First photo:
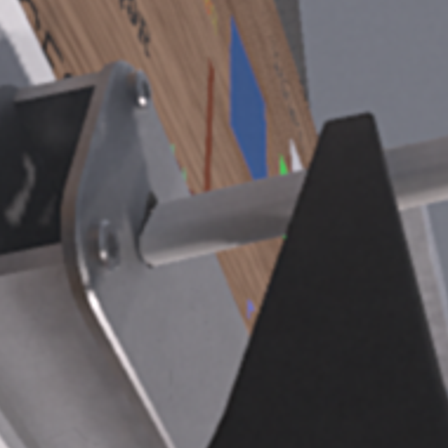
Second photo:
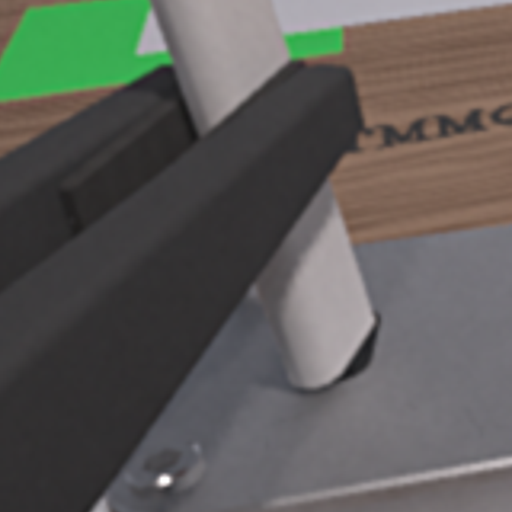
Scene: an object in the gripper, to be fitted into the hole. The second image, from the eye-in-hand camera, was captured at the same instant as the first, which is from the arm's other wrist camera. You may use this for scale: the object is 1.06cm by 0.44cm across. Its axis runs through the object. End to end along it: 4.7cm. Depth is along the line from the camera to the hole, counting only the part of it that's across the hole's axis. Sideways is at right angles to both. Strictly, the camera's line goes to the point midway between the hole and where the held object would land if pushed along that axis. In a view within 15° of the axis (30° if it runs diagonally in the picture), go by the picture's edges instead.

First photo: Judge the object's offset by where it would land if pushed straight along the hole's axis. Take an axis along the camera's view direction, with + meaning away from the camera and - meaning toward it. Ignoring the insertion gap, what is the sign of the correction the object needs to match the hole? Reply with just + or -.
+
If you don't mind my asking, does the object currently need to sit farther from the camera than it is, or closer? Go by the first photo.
farther
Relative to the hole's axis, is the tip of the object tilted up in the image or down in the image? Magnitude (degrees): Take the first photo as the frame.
down, 1°
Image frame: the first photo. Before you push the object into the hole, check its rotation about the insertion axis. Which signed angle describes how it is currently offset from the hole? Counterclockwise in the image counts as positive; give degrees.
-16°
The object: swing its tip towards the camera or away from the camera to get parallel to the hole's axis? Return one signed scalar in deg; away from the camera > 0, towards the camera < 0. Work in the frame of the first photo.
-3
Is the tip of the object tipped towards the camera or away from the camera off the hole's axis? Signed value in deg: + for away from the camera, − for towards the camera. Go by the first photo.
3
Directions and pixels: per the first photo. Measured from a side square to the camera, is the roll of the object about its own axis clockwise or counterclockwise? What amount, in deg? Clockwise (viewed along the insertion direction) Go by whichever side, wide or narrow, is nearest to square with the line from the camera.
counterclockwise, 24°
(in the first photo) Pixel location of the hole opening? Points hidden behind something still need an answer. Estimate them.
(151, 228)
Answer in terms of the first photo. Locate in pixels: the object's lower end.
(150, 234)
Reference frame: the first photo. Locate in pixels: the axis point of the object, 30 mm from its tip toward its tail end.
(399, 177)
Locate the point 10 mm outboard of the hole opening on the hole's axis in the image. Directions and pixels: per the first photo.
(232, 211)
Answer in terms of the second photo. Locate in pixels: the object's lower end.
(335, 354)
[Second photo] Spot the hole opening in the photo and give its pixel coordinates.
(347, 344)
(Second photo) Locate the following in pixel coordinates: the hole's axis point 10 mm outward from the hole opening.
(323, 253)
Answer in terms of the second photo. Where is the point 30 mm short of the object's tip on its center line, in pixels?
(233, 59)
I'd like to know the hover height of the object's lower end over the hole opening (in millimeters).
0.3 mm
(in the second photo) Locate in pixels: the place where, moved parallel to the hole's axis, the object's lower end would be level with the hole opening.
(336, 357)
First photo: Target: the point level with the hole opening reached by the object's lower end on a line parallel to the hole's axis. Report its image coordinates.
(147, 235)
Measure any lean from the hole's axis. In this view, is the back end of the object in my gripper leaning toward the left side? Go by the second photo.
Yes
